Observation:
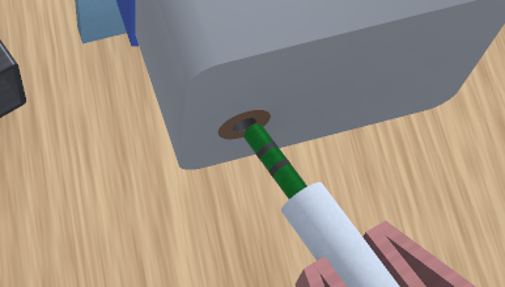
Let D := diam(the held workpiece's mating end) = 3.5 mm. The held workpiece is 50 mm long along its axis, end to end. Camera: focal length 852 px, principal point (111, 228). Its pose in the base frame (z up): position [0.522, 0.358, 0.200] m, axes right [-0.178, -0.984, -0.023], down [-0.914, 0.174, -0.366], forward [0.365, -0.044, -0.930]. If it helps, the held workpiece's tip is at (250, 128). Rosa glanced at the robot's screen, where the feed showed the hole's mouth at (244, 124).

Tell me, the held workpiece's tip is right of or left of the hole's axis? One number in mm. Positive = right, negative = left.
0.8
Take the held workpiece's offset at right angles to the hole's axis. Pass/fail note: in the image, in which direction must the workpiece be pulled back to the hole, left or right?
Left
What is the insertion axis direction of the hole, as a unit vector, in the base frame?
[1.00, 0.09, 0.00]
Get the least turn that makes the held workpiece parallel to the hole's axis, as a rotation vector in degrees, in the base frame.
[0, 0, -15]
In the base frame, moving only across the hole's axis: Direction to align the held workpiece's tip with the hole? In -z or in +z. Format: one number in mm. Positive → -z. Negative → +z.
-1.1
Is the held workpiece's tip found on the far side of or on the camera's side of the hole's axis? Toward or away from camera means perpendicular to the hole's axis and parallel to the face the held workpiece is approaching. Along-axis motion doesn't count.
Far side
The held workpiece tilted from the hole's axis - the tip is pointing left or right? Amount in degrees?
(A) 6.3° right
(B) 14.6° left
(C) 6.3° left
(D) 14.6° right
B
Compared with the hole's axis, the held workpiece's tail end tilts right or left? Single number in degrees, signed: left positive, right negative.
-14.6
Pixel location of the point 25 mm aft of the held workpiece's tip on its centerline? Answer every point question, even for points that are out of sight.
(344, 255)
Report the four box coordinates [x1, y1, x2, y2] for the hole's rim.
[232, 117, 256, 131]
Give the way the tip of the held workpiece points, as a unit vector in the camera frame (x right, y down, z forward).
[-0.50, -0.80, 0.33]
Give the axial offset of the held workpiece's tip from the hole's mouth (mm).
0.5 mm
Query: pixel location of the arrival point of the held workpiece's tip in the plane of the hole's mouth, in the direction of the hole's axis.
(249, 126)
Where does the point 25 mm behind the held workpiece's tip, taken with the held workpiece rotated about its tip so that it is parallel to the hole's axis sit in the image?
(304, 271)
